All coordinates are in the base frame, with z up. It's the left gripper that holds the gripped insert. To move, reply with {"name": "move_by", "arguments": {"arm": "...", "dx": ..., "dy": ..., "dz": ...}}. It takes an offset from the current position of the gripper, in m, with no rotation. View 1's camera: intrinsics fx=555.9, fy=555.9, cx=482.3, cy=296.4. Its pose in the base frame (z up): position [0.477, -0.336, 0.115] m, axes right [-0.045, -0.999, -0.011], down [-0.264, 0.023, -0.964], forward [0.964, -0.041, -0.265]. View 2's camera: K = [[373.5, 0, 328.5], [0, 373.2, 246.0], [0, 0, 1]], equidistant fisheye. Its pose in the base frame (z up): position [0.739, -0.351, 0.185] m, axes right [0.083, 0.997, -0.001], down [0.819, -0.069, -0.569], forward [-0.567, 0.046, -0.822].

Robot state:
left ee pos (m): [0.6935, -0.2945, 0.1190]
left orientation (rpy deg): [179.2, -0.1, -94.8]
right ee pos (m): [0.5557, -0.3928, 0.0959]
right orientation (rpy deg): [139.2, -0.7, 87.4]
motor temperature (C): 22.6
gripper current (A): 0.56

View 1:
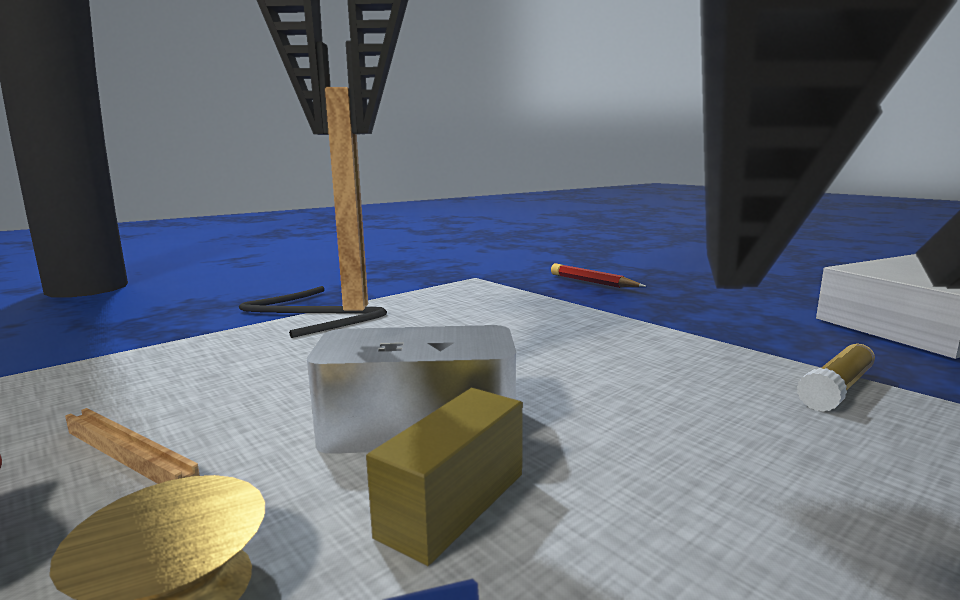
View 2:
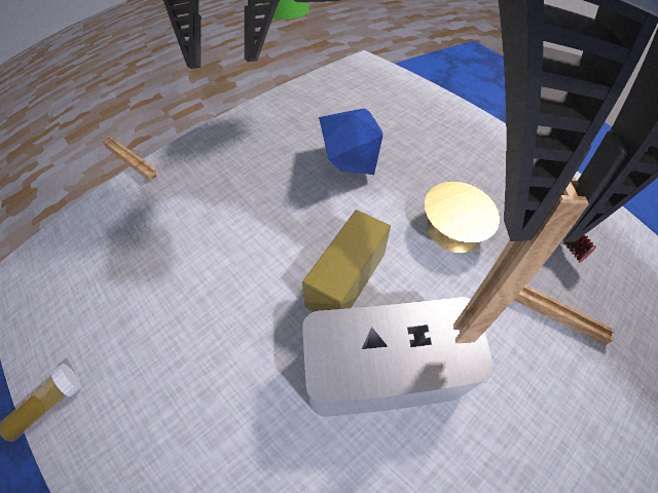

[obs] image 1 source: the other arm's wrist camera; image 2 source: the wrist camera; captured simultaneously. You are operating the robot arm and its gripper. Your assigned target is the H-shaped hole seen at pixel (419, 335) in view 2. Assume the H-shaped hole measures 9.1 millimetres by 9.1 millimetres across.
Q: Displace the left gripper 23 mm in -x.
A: {"name": "move_by", "arguments": {"arm": "left", "dx": -0.0230, "dy": 0.0000, "dz": 0.0000}}
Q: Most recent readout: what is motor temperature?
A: 22.6 C
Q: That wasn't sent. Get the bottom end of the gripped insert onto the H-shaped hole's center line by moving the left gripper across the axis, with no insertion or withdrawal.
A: {"name": "move_by", "arguments": {"arm": "left", "dx": -0.0068, "dy": -0.0138, "dz": 0.0000}}
